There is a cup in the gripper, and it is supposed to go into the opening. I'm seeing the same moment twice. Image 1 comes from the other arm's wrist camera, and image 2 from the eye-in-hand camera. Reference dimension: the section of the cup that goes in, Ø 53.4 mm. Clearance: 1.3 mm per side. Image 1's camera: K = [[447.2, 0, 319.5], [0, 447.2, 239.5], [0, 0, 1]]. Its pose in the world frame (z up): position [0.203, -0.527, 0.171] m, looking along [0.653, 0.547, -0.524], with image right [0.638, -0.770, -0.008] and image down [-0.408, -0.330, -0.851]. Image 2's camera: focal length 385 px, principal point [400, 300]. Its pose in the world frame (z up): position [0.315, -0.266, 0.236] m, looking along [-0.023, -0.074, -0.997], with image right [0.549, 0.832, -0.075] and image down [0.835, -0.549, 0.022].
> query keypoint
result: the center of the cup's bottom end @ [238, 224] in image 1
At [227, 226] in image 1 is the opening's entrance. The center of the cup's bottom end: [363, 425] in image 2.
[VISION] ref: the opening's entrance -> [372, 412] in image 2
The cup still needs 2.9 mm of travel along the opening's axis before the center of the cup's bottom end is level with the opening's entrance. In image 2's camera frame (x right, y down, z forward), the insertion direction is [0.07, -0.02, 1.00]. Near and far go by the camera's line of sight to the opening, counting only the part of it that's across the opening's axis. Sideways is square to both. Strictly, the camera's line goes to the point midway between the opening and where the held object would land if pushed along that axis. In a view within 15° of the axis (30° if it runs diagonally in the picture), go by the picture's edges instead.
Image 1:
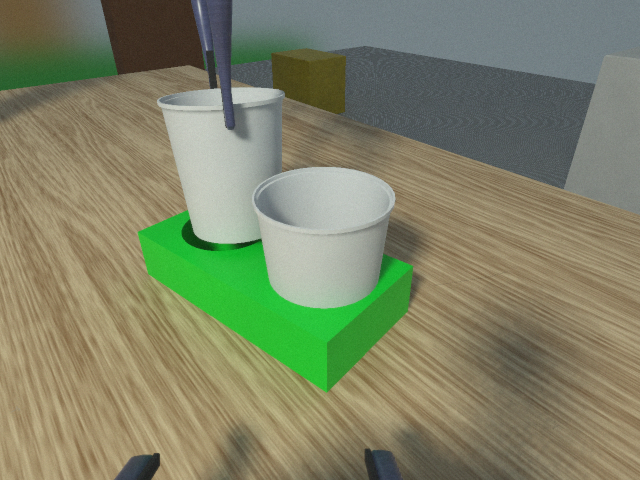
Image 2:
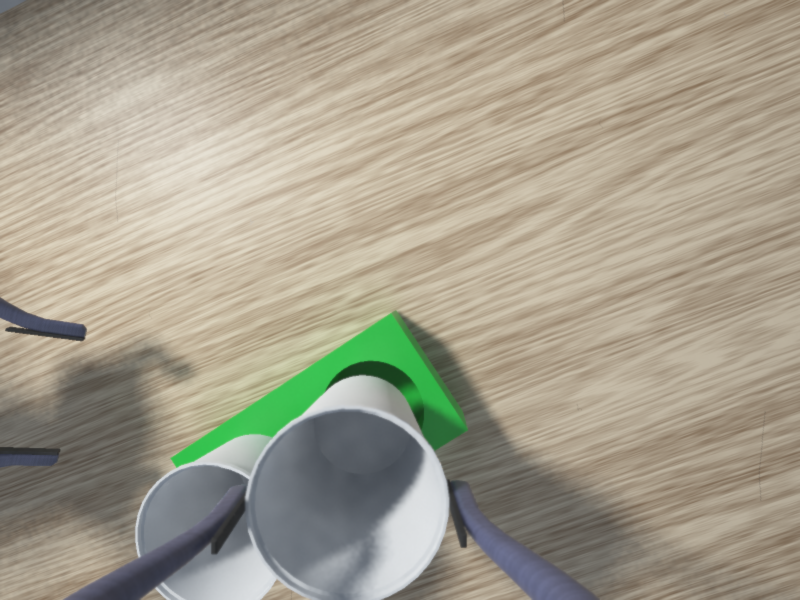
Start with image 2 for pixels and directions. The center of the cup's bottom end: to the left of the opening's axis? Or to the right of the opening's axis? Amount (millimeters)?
Left, 1.3 mm

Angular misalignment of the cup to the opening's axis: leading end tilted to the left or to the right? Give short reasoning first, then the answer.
Leading end at [363, 425]
50 mm back along its center line: [354, 469]
If it were straight, that would be at [341, 468]
The difference has a component of 12.1 px to the right
At about 2.5 px/mm, that's 12.1 / 2.5 = 4.8 mm
Its rear end leans asin(4.8 / 50) = 6° that way, so its leading end points to the left
Final answer: Left

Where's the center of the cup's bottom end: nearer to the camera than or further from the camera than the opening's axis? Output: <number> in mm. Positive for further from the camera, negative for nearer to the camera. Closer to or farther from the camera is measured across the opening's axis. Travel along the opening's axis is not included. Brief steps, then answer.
Image 2: leading end at [363, 425], opening at [372, 412]
Image 1: leading end at [238, 224], opening at [227, 226]
Let g be the gap along the axis, d the offset away from image 2's camera, and s the offset to the right in image 2
s ≈ -1.3 mm
In image 2 it looks 8.0 mm out along the axis: 0.33 g + 0.94 d + 0.01 s = 8.0
In image 1 it looks 0.5 mm out along the axis: 0.87 g - 0.18 d + 0.45 s = 0.5
Solving: g = 2.8 mm, d = 7.5 mm
Final answer: 7.5

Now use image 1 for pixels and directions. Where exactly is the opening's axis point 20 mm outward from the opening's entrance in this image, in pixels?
[223, 197]

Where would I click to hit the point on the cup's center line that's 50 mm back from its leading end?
[228, 143]

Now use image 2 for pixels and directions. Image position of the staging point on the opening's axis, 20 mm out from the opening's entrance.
[366, 425]

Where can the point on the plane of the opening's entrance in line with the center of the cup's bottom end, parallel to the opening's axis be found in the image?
[363, 423]

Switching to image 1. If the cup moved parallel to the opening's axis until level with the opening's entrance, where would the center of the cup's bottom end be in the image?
[238, 228]

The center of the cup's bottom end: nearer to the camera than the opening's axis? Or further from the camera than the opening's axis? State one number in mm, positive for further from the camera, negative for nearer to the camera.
-4.0

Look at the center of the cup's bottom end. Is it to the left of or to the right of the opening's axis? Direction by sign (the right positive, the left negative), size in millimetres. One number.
6.5

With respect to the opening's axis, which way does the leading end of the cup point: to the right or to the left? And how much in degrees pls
0 degrees
